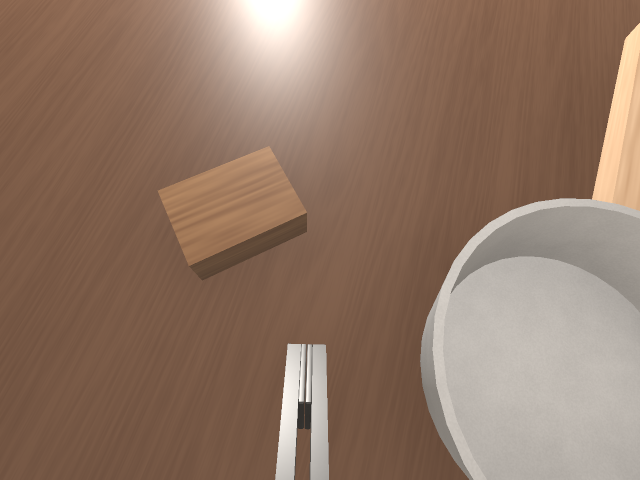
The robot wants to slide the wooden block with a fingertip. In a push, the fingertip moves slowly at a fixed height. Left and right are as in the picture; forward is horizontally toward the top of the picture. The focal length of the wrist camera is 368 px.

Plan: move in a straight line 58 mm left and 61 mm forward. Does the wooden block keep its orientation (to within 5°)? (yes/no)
no
